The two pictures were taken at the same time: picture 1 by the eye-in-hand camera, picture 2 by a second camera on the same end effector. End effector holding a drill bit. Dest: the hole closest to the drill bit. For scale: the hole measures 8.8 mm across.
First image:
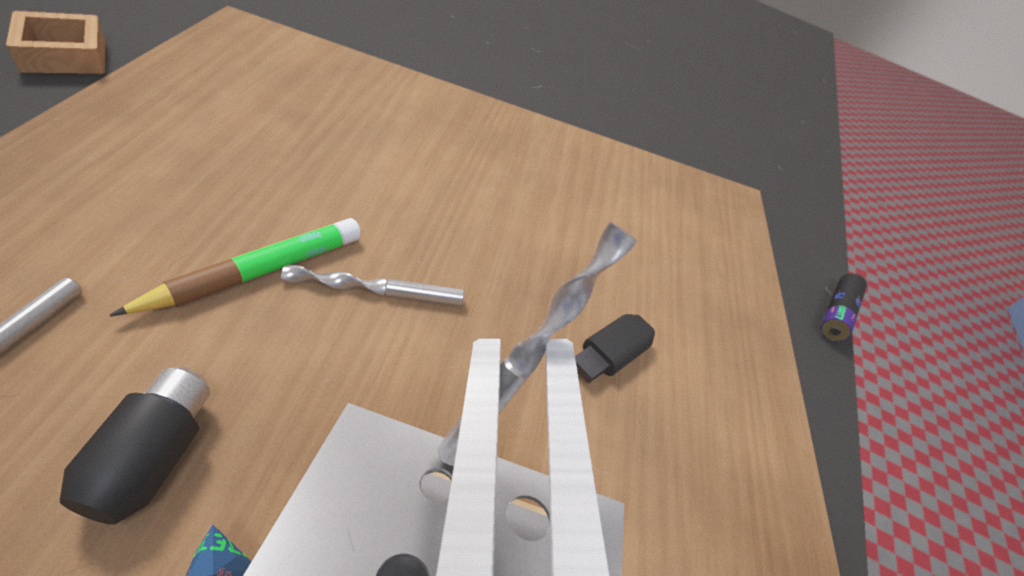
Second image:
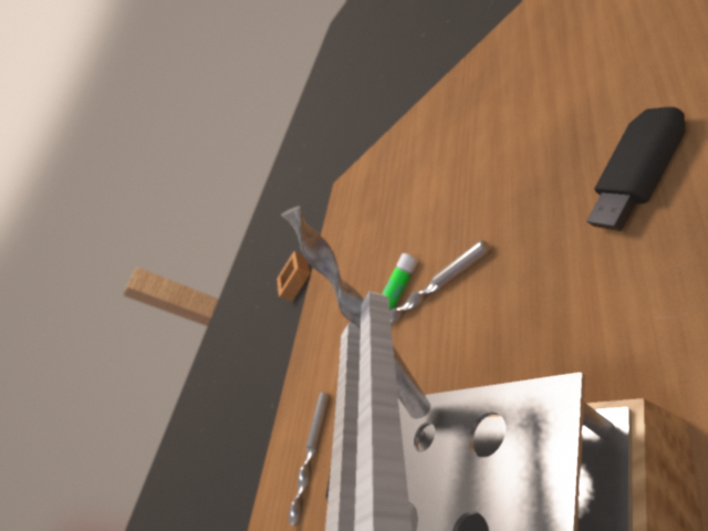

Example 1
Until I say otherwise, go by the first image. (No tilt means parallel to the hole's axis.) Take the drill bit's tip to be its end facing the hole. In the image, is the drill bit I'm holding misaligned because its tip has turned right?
No
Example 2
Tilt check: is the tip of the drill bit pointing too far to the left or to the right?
left
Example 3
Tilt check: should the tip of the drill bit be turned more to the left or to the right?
right
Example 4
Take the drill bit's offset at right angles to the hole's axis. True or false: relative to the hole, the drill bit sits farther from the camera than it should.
True
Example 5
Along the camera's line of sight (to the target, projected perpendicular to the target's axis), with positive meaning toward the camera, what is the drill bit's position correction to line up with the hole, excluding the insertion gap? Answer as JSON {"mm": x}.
{"mm": 7}
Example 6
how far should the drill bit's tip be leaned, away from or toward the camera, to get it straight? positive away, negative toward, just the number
+17°
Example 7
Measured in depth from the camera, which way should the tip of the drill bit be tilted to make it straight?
Away from the camera
